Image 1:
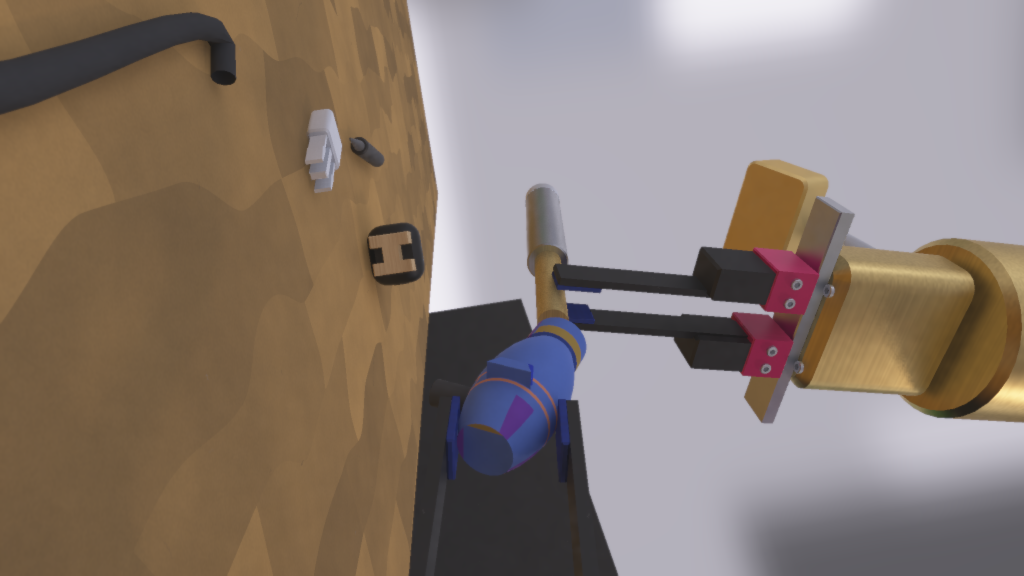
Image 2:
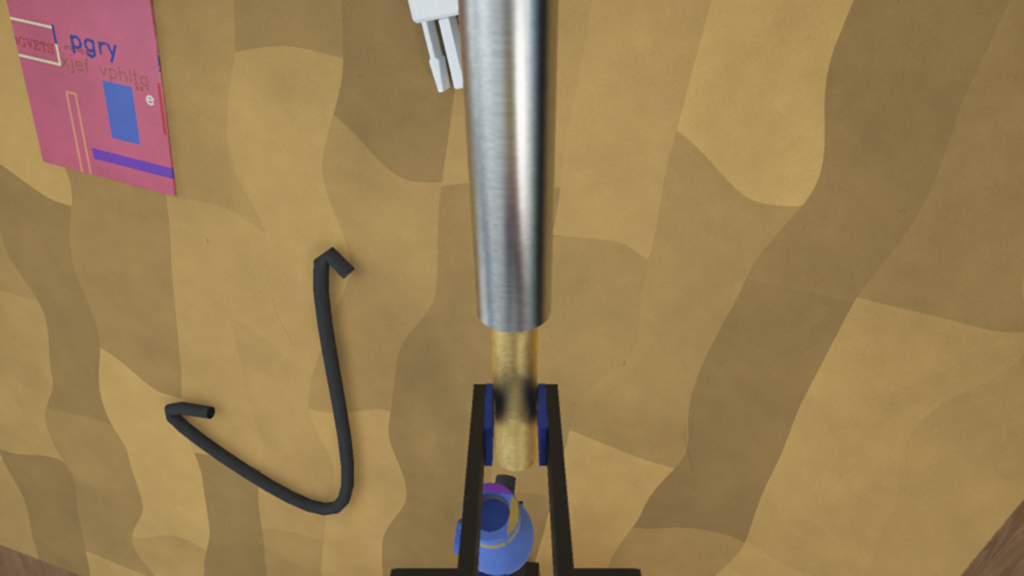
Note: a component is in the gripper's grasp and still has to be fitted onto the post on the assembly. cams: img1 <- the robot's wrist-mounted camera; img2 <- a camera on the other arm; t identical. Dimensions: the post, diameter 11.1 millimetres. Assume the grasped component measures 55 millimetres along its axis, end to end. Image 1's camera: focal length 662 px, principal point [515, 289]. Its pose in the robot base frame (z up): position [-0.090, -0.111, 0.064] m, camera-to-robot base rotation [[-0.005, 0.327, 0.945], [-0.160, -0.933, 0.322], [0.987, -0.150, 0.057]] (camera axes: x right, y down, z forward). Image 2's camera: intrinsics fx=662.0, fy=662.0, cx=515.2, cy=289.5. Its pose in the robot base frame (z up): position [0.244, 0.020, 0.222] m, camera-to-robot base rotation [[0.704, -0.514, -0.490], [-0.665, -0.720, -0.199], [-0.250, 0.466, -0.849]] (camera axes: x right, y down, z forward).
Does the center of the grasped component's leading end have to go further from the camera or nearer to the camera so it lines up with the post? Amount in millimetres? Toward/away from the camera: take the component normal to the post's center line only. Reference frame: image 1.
8.1 mm further

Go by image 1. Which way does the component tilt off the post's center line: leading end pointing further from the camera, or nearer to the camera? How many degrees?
4° further

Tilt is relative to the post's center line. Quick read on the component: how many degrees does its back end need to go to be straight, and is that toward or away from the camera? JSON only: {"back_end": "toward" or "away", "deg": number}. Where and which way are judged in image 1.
{"back_end": "away", "deg": 4}

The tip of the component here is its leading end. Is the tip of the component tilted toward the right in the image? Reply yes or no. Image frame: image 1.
yes

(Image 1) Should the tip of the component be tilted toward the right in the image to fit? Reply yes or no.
no

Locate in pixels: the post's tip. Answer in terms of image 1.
[552, 323]

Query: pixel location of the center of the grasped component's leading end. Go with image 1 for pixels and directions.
[559, 342]

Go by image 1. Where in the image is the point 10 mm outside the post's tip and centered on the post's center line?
[554, 338]

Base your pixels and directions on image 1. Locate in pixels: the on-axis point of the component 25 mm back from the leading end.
[530, 384]

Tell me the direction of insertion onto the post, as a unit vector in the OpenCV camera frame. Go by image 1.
[0.01, -0.45, 0.89]

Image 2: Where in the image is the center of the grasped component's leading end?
[490, 511]

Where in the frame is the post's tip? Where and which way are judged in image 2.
[516, 455]

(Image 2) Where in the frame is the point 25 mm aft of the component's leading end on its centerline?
[496, 530]

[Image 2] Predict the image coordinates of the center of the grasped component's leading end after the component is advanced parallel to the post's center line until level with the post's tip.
[487, 454]

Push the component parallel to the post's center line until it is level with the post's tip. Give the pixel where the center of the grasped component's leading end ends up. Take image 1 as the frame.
[555, 302]

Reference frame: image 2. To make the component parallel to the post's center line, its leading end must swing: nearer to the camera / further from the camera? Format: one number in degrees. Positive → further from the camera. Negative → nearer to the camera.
+22

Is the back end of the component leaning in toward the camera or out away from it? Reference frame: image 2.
away
